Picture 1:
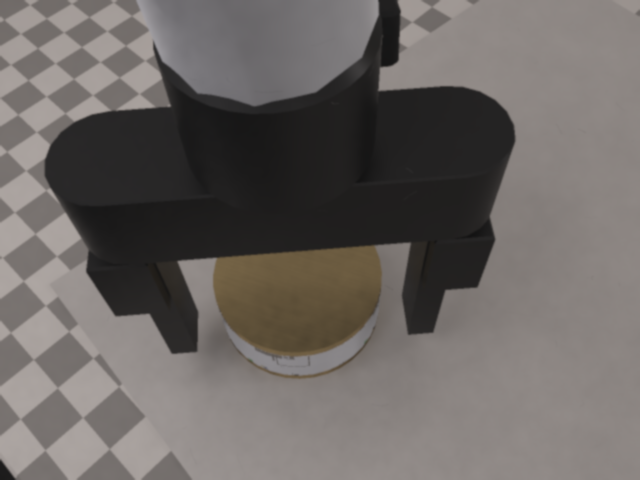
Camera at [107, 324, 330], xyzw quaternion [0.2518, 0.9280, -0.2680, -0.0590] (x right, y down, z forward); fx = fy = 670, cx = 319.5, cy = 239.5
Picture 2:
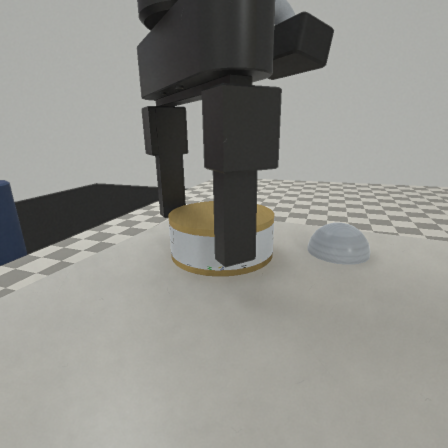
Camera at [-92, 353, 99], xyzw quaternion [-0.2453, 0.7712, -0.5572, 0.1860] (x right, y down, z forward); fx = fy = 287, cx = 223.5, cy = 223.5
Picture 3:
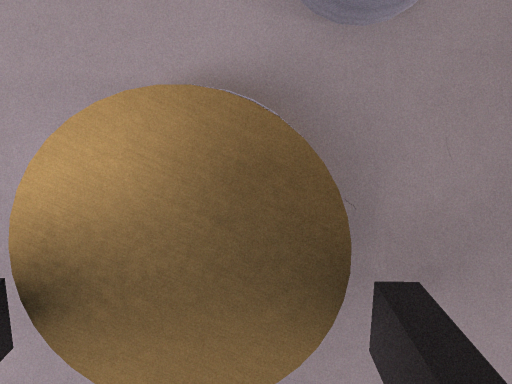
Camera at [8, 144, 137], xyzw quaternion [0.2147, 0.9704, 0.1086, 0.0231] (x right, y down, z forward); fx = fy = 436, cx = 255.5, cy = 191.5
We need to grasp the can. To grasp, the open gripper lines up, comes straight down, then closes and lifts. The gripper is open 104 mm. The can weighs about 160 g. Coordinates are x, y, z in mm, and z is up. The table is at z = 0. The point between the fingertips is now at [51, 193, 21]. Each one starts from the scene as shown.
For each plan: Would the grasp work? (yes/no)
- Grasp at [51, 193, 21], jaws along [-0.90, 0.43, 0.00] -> yes
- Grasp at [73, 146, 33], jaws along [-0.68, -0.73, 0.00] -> no
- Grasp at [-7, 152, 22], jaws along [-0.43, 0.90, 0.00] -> no
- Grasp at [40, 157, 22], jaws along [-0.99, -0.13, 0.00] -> yes
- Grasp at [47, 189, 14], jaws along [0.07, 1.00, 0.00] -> no
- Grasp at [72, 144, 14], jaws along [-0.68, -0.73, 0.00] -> no
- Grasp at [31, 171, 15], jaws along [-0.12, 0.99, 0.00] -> yes
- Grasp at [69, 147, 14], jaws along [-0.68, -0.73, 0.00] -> no
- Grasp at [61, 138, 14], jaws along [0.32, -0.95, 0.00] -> no
